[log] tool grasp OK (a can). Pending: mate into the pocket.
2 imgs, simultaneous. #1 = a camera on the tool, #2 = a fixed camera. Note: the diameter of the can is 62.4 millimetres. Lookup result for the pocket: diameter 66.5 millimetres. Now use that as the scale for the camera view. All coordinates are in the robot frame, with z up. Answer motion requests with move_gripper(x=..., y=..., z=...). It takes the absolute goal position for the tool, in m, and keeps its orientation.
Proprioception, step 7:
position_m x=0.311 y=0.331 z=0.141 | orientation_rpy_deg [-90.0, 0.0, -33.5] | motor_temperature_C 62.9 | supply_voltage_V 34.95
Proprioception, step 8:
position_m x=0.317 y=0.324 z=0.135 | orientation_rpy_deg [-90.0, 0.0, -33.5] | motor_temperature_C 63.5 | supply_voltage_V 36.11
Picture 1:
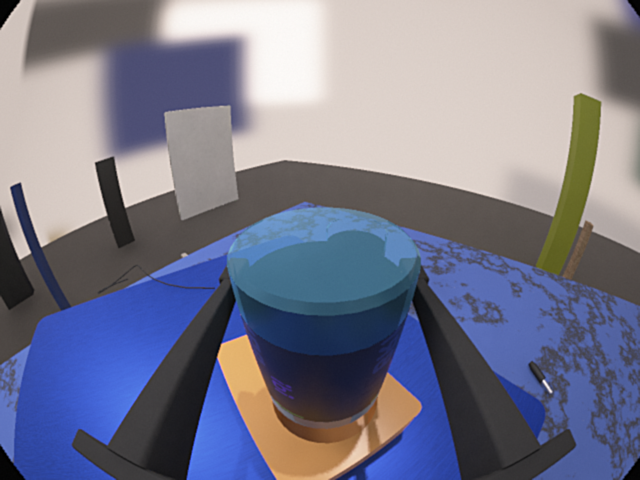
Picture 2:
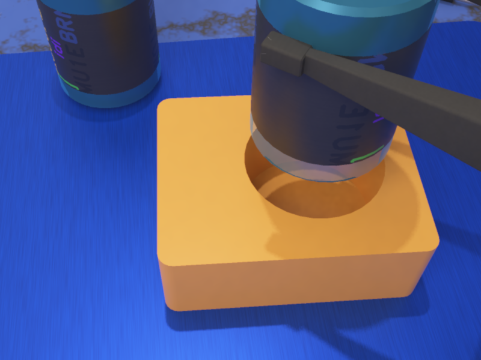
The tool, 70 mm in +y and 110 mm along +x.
move_gripper(x=0.427, y=0.394, z=0.135)

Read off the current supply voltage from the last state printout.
36.11 V
